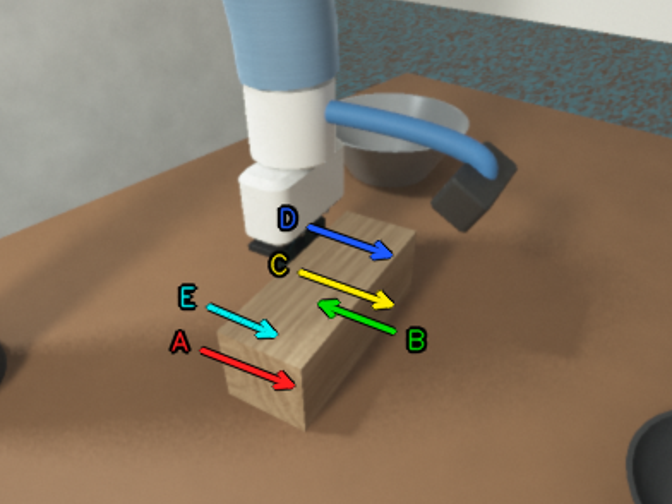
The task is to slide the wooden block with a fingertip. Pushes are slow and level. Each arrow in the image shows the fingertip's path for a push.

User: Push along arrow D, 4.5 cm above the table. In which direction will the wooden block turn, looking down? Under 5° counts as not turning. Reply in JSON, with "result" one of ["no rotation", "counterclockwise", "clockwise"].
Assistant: {"result": "clockwise"}
